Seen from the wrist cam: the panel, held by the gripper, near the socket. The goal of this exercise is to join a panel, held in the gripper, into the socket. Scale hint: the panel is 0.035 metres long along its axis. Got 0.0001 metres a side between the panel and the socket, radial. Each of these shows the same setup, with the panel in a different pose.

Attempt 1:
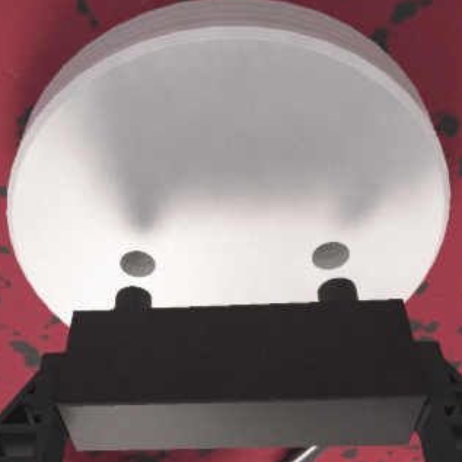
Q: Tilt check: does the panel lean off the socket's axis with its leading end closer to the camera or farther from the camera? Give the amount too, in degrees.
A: 0°
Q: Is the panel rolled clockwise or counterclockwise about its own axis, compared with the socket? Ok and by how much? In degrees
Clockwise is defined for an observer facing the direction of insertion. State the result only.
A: 0°
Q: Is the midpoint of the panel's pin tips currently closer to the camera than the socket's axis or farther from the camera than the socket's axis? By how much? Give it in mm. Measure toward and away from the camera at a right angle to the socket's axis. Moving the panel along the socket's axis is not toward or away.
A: 0 mm
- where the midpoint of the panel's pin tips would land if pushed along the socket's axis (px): [232, 260]
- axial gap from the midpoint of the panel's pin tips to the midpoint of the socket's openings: 11 mm

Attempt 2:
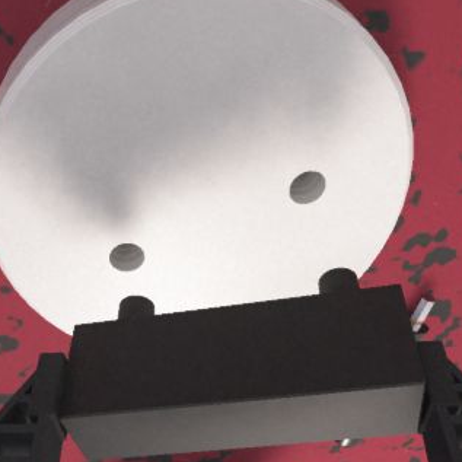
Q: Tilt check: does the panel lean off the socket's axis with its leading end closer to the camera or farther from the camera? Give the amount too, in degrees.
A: 1° closer
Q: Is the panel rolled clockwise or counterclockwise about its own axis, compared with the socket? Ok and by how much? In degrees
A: 7° clockwise
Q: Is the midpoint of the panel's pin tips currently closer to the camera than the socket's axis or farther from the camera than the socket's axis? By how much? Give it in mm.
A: 7 mm farther
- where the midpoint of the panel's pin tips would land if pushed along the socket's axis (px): [220, 245]
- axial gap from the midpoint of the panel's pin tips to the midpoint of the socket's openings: 18 mm
